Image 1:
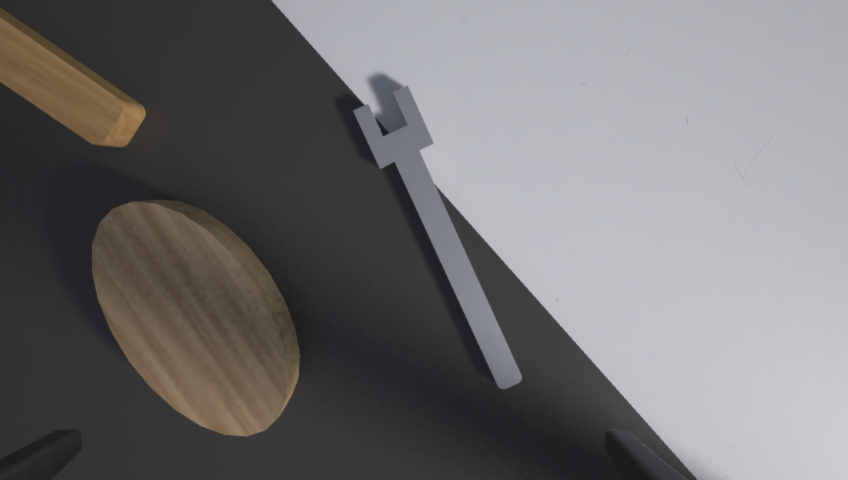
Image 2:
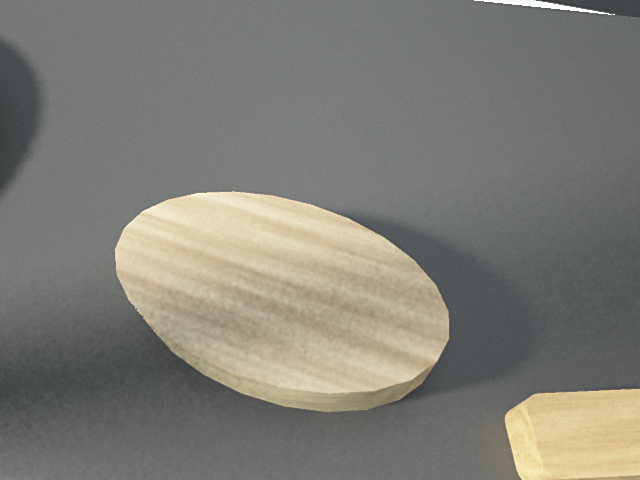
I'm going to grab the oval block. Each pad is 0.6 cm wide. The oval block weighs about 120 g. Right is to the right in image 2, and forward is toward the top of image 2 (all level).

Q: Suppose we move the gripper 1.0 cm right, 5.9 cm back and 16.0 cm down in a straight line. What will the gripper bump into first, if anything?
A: Nothing
